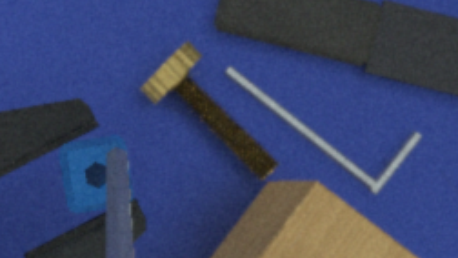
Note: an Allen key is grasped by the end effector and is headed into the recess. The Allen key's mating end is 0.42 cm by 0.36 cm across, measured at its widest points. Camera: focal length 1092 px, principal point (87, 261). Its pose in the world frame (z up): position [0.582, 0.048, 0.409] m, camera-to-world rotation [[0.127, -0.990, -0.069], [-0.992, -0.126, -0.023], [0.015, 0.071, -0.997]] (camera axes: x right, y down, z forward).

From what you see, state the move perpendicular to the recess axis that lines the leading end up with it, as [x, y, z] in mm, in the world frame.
[-3.7, 3.1, -0.1]
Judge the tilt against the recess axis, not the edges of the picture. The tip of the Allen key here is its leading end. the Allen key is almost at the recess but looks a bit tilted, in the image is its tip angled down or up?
its tip is angled up.
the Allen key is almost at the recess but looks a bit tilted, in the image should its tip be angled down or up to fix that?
its tip should be angled down.
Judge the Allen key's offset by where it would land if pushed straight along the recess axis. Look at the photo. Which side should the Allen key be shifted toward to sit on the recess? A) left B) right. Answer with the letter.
A
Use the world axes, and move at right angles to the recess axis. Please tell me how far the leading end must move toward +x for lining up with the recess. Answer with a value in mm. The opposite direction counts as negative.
-3.7
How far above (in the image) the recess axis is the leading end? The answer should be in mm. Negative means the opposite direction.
3.3
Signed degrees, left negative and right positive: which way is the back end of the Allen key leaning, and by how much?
-2.2°
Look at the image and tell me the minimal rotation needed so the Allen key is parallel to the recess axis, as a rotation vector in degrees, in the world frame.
[0, 17, 0]
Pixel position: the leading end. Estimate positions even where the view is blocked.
(117, 157)
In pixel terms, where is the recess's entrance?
(97, 175)
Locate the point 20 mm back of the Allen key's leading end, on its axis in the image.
(118, 193)
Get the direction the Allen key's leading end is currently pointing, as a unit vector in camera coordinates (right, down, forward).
[0.02, -0.38, 0.92]
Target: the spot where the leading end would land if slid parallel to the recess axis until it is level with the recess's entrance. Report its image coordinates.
(116, 157)
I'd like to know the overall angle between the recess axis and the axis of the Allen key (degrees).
16.6
